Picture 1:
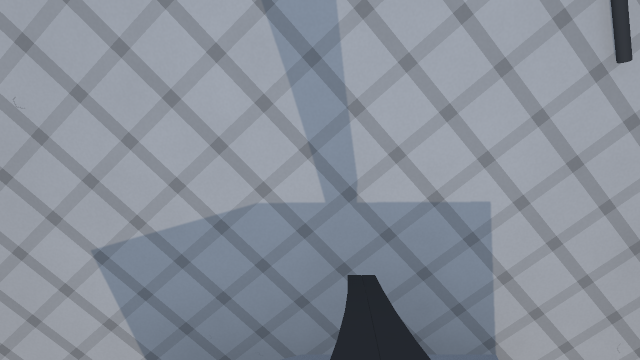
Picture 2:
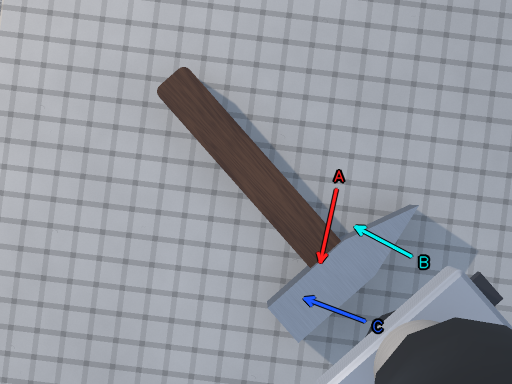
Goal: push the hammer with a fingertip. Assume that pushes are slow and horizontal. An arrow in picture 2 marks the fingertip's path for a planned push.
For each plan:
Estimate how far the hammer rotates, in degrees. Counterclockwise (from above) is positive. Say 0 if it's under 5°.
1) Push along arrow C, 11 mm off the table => -24
